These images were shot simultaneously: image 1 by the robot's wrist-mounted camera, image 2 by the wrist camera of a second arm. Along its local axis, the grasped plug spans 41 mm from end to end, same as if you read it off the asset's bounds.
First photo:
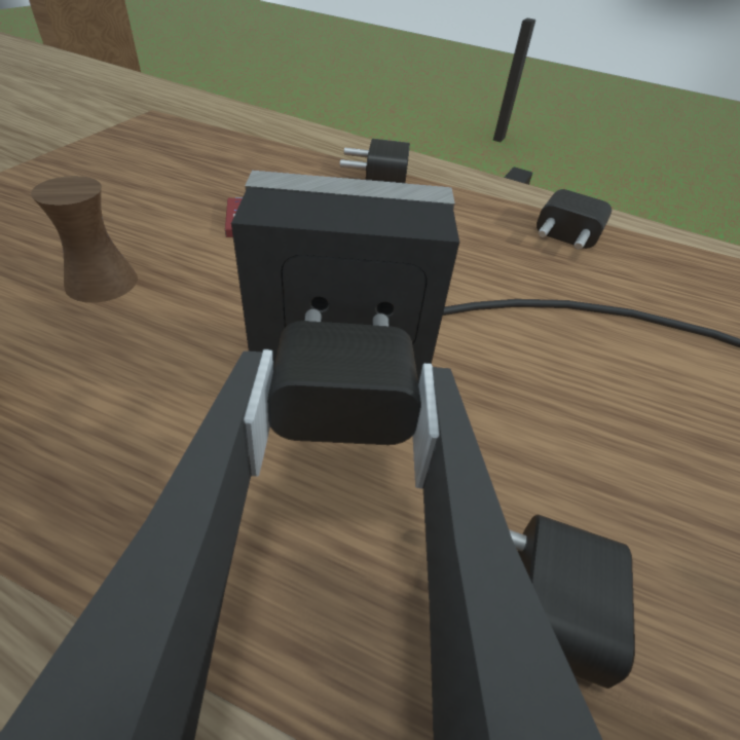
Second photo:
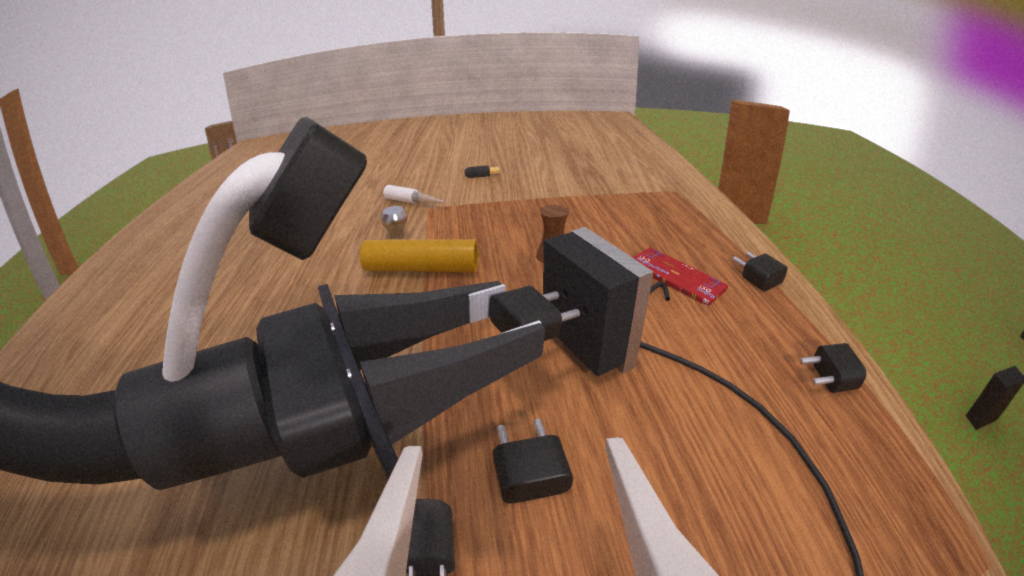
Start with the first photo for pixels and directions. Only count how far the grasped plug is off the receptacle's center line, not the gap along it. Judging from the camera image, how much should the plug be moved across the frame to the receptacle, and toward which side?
1.3 mm toward the right
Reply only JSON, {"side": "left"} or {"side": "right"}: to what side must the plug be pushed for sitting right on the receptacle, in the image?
{"side": "right"}
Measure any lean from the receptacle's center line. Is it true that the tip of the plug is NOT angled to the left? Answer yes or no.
no
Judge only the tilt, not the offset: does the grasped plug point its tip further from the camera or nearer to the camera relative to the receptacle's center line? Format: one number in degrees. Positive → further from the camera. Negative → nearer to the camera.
7.0
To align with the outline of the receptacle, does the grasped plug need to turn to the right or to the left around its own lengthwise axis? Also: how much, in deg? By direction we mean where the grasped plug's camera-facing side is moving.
left, 0.9°
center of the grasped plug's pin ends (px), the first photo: [347, 317]
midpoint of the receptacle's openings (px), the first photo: [352, 307]
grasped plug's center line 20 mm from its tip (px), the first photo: [345, 359]
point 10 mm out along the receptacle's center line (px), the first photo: [350, 329]
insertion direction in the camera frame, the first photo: [0.03, -0.71, 0.70]
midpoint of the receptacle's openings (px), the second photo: [574, 301]
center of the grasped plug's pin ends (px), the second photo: [567, 303]
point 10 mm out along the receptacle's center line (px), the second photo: [559, 307]
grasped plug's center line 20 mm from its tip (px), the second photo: [537, 312]
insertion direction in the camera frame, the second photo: [0.87, -0.30, 0.40]
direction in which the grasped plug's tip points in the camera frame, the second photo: [0.85, -0.21, 0.49]
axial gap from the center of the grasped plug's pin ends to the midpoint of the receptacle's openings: 3.9 mm
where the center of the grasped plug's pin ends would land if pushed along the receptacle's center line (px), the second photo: [572, 301]
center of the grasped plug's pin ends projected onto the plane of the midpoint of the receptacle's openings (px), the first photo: [347, 308]
